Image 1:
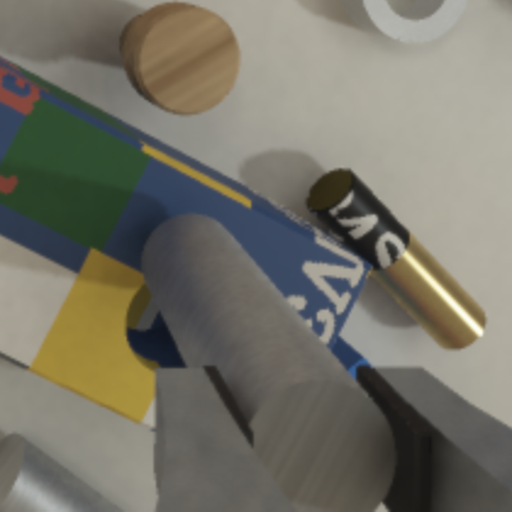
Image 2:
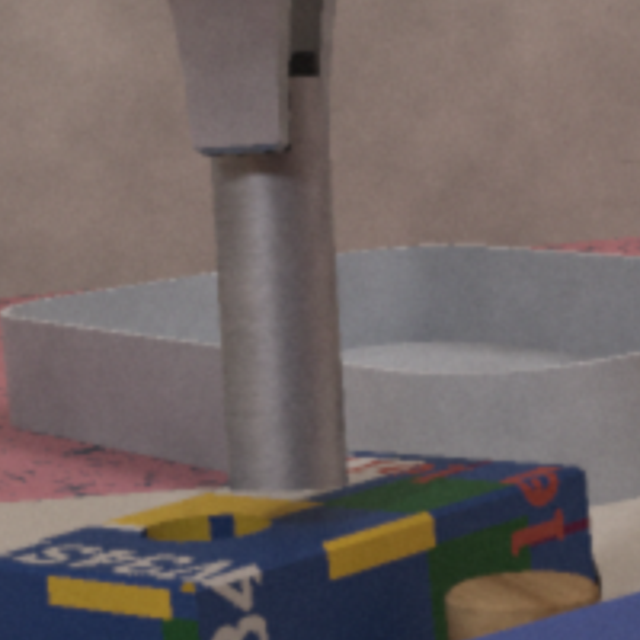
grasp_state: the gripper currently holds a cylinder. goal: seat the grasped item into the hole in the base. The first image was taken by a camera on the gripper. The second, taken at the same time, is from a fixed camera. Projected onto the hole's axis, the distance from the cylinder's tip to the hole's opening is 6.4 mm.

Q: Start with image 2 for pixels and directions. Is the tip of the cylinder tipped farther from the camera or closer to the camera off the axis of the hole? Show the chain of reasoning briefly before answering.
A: If it were straight, the cylinder would be seen about 80° from end-on
It's seen about 86° from end-on
Its rear end leans 86 - 80 = 6° farther from the camera, so its tip points closer to the camera
Answer: Closer
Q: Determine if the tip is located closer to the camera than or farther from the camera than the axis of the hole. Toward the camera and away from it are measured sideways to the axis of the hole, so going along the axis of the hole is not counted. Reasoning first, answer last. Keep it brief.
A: Image 2: tip at [288, 486], hole at [205, 527]
Image 1: tip at [190, 262], hole at [176, 322]
Let g be the gap along the axis, d the offset away from image 2's camera, and s the offset to the right in image 2
s ≈ 14.1 mm
In image 2 it looks 5.5 mm out along the axis: 0.98 g + 0.19 d = 5.5
In image 1 it looks 9.4 mm across the axis (right is positive): -0.92 d + 0.4 s = 9.4
Solving: g = 6.4 mm, d = -4.1 mm
Answer: Closer
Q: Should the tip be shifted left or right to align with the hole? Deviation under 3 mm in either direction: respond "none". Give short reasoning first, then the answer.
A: Tip at [288, 486], hole at [205, 527]
Gap along the axis ≈ 6.4 mm
Pushed straight in, it lands at [291, 525]
Its miss has a component of 86.3 px right
Scale that way ≈ 6.11 px/mm
Offset = 86.3 / 6.11 = 14.1 mm
Answer: Left
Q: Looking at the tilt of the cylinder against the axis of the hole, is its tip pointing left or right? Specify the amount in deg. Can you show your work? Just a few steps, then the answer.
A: Tip at [288, 486]
50 mm back along its center line: [271, 181]
If it were straight, that would be at [260, 182]
The difference has a component of 11.8 px right
At about 6.17 px/mm, that's 11.8 / 6.17 = 1.9 mm
Its rear end leans asin(1.9 / 50) = 2° that way, so its tip points left
Answer: 2 degrees left
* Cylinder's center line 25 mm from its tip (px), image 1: [226, 316]
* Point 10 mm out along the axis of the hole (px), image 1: [194, 345]
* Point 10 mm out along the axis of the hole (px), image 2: [199, 467]
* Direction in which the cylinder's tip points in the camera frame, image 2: [0.05, 1.00, -0.04]
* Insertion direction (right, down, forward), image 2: [0.10, 0.99, 0.06]
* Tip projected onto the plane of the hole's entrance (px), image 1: [179, 251]
